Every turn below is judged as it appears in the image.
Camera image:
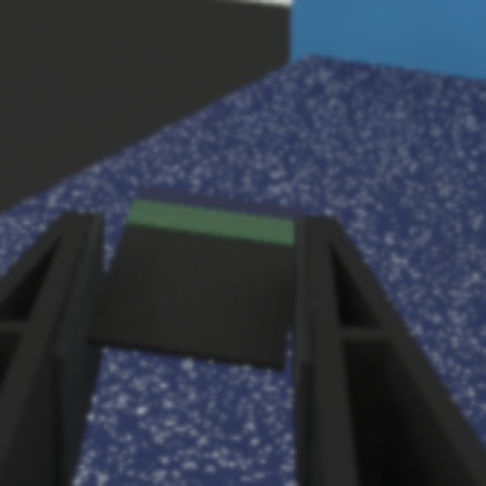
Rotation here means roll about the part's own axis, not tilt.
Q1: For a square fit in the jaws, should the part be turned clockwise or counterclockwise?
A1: counterclockwise
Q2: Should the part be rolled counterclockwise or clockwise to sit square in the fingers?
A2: counterclockwise
